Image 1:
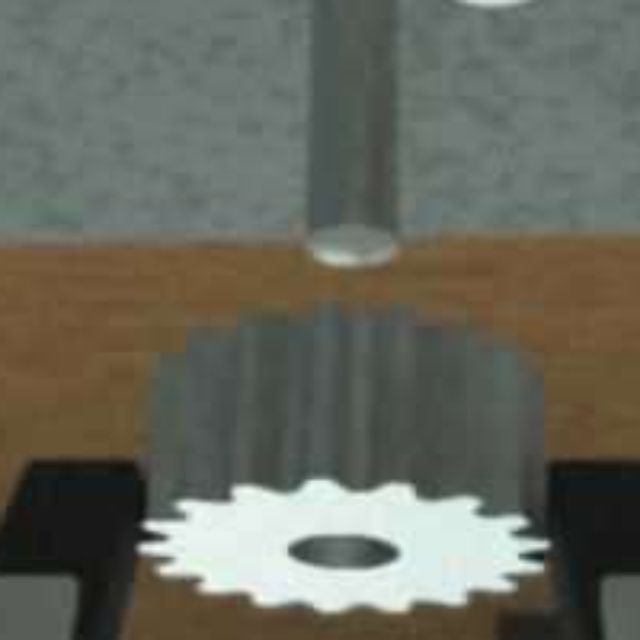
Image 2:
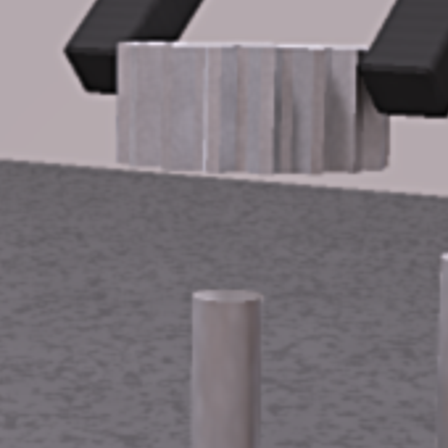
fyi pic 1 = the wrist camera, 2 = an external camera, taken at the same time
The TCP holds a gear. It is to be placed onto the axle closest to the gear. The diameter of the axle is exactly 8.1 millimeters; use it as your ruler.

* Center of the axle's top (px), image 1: (352, 245)
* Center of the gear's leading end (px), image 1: (348, 385)
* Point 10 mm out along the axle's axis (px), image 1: (351, 354)
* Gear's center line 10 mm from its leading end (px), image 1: (344, 505)
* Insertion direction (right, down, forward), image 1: [0.00, -0.87, 0.49]
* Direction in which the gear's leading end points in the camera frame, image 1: [0.02, -0.85, 0.52]
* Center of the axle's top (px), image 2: (227, 295)
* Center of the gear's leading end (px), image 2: (252, 164)
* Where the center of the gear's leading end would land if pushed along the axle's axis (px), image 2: (249, 289)
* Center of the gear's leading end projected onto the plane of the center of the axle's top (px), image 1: (350, 220)
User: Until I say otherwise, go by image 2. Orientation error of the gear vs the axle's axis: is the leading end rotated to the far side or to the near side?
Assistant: Near side
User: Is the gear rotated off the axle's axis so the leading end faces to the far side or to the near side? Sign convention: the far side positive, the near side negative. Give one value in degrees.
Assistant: -2
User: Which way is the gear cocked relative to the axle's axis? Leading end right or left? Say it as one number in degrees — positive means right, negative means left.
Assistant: 0
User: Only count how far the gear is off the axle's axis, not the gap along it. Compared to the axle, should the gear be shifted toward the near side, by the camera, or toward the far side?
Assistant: Toward the near side, 4.3 mm.
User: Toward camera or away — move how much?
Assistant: 4.3 mm toward the camera.
